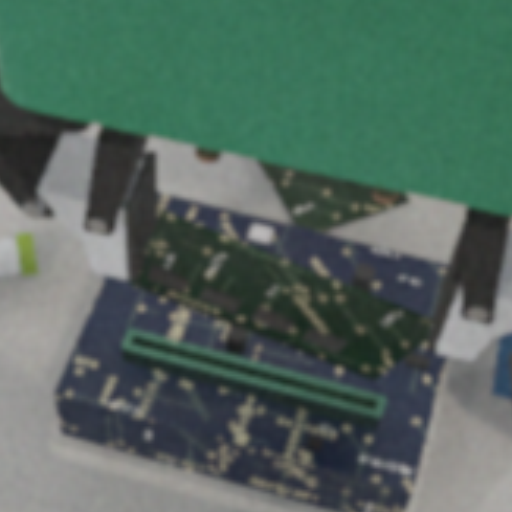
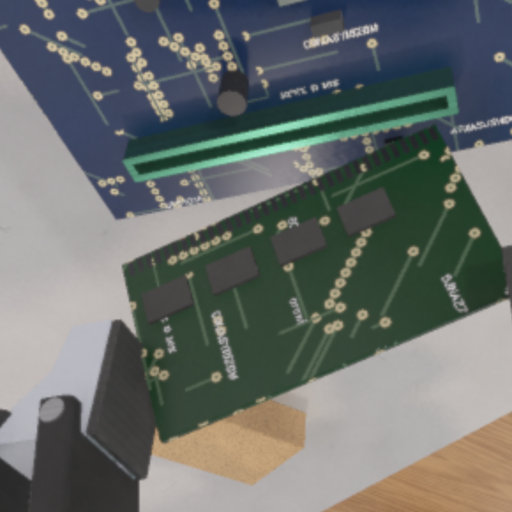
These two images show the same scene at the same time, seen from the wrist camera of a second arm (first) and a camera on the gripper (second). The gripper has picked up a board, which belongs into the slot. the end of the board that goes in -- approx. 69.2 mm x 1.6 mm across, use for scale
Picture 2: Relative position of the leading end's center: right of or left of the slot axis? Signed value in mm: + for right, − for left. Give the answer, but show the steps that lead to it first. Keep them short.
Leading end at [275, 197], slot at [284, 137]
Gap along the axis ≈ 18.7 mm
Pushed straight in, it lands at [280, 138]
Its miss has a component of 3.2 px left
Scale that way ≈ 4.63 px/mm
Offset = 3.2 / 4.63 = 0.7 mm
Final answer: -0.7
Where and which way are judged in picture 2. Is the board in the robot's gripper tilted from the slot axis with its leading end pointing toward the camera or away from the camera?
toward
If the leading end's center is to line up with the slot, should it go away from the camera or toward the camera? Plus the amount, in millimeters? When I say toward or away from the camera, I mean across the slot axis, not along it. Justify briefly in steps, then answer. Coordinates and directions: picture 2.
Picture 2: leading end at [275, 197], slot at [284, 137]
Picture 1: leading end at [254, 331], slot at [252, 372]
Let g be the gap along the axis, d the offset away from picture 2's camera, and s the offset to the right in picture 2
s ≈ -0.7 mm
In picture 2 it looks 11.8 mm out along the axis: 0.62 g + 0.78 d = 11.8
In picture 1 it looks 10.5 mm out along the axis: 0.55 g - 0.7 d - 0.45 s = 10.5
Solving: g = 18.8 mm, d = 0.2 mm
Final answer: 0.2 mm toward
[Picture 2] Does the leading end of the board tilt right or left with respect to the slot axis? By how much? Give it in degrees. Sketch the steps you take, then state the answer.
Leading end at [275, 197]
30 mm back along its center line: [319, 317]
If it were straight, that would be at [265, 313]
The difference has a component of 54.6 px right
At about 5.55 px/mm, that's 54.6 / 5.55 = 9.8 mm
Its tail end leans asin(9.8 / 30) = 19° that way, so its leading end points left
Final answer: 19° left
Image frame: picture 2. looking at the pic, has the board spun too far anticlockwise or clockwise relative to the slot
anticlockwise
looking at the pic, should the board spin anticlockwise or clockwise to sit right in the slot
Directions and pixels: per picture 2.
clockwise
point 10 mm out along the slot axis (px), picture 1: [254, 351]
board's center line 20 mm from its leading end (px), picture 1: [277, 304]
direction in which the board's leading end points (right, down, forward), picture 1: [-0.22, 0.20, 0.95]
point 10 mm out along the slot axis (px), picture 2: [281, 168]
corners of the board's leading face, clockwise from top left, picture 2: [127, 261], [428, 126], [429, 131], [130, 265]
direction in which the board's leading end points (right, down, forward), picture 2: [-0.29, -0.82, 0.49]
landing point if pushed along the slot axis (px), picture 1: [250, 371]
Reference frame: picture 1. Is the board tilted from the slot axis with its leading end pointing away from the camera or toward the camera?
away
